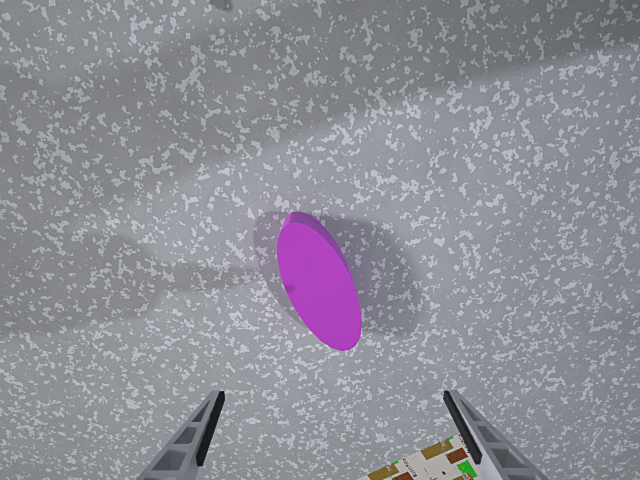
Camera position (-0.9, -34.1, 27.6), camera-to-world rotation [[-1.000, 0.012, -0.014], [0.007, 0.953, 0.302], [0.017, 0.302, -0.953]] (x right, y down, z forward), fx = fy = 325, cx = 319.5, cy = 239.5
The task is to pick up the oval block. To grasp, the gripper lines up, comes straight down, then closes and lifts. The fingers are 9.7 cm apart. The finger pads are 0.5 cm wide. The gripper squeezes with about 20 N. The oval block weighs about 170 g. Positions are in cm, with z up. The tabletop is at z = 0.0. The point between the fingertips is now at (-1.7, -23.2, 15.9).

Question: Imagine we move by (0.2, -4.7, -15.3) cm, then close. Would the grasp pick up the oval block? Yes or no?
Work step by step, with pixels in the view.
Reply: Open fingertips: (264, 213) and (378, 214)
Their height above the table: 0.6 cm
Way in: clear.
The fingers overlap it by 3.1 cm from their tips.
They only catch its edge, so the first finger pushes it aside.
Answer: No

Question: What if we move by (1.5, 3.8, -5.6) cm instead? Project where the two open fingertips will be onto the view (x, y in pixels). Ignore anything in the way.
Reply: (229, 376) and (380, 376)

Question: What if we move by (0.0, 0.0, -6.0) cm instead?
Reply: (250, 321) and (406, 321)

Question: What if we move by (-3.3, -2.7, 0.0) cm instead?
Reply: (297, 341) and (526, 342)

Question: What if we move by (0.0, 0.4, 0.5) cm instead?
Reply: (223, 410) and (446, 409)

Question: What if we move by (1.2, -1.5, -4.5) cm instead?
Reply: (222, 312) and (395, 312)

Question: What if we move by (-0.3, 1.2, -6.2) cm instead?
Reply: (257, 336) and (409, 336)

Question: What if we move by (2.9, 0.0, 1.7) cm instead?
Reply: (139, 428) and (386, 427)

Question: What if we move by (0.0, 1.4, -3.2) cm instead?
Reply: (242, 371) and (418, 371)
